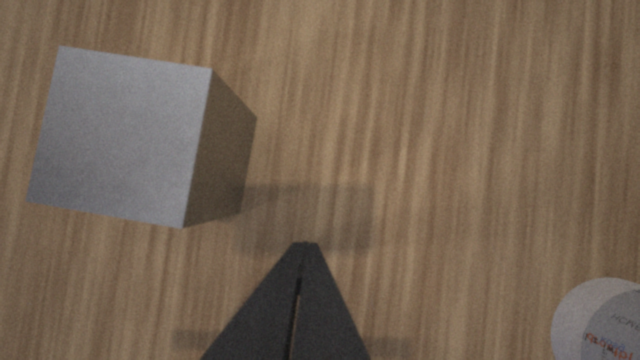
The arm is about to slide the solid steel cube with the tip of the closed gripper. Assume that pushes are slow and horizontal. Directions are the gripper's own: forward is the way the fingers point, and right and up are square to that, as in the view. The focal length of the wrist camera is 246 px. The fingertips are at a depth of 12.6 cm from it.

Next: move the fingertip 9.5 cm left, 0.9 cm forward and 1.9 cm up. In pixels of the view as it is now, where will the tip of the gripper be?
(126, 203)

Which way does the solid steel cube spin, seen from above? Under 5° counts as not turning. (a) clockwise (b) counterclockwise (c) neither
c
